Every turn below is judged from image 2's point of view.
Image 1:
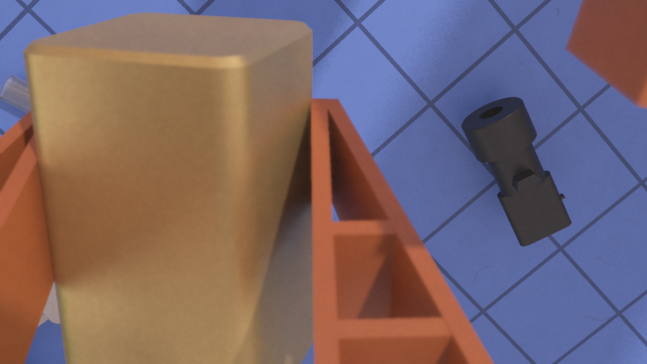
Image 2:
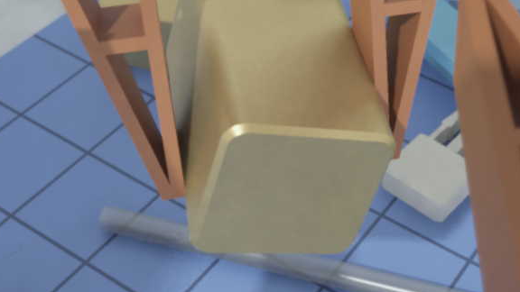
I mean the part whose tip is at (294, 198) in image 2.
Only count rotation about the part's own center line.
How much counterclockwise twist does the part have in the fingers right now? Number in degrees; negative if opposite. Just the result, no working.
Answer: -18

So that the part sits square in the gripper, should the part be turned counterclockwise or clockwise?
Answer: Counterclockwise
